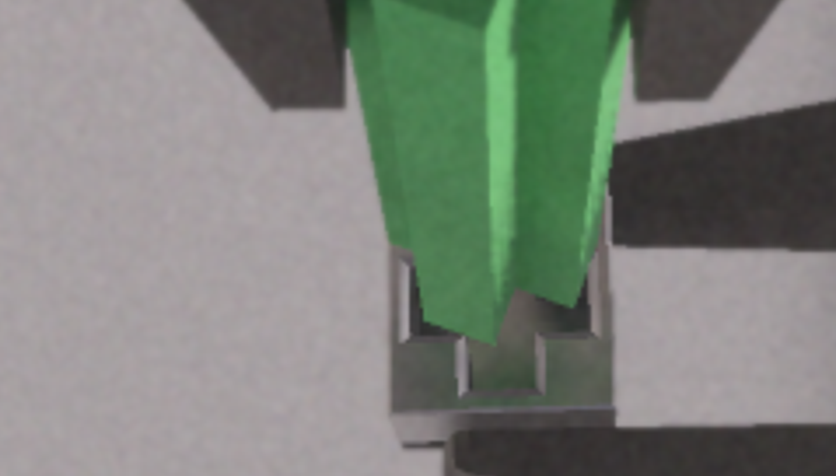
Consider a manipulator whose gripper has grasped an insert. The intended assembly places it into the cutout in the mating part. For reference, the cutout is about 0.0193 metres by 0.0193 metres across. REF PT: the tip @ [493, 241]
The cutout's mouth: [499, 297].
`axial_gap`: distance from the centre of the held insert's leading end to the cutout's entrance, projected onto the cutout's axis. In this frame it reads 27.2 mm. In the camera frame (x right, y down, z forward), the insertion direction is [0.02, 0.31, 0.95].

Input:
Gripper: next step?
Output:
Twist the insert 21° counterclockwise, as seen from its back end. Then push it straight in.
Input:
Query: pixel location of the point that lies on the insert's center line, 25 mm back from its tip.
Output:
[491, 176]
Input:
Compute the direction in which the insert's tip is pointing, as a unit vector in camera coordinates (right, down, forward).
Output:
[0.00, 0.32, 0.95]
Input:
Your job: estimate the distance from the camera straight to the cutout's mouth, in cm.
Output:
26.7 cm
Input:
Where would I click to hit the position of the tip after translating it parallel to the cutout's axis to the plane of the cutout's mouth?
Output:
[499, 296]
